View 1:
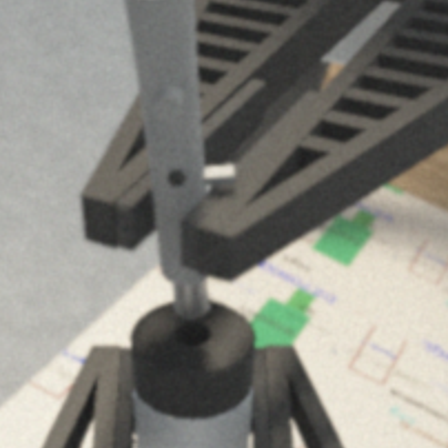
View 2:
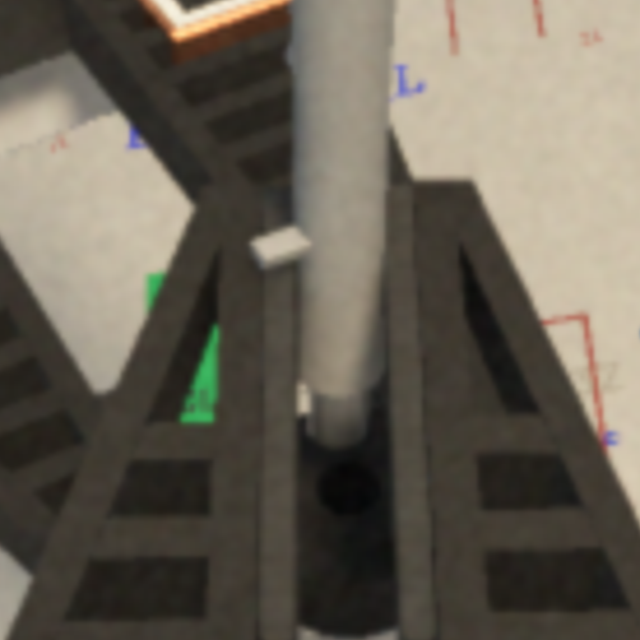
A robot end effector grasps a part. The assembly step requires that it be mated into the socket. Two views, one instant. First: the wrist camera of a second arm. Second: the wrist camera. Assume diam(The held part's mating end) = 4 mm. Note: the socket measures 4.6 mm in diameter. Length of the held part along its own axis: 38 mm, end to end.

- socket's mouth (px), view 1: [192, 334]
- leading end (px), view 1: [192, 308]
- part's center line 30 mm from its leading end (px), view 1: [166, 63]
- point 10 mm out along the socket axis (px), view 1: [192, 264]
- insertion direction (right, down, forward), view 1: [0.00, 0.73, 0.68]
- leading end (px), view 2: [337, 427]
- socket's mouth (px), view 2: [348, 488]
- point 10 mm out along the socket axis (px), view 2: [346, 398]
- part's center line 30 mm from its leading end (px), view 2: [342, 61]
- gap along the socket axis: 5.1 mm
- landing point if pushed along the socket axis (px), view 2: [338, 471]
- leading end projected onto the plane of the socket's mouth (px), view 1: [192, 342]
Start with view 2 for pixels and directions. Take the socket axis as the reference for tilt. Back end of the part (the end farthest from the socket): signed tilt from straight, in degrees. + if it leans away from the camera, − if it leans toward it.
6.9°
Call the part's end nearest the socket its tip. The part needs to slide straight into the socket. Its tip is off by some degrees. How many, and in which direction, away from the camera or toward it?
6.9 degrees, toward the camera.
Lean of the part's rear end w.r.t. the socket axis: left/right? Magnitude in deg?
right, 1.5°
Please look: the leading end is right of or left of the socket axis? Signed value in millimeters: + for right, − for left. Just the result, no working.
-0.6
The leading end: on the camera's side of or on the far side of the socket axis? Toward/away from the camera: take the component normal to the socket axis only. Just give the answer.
far side
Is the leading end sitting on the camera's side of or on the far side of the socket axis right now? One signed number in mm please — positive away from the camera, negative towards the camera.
+1.4
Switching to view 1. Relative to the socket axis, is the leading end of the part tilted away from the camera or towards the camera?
away
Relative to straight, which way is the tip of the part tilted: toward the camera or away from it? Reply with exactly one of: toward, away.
away
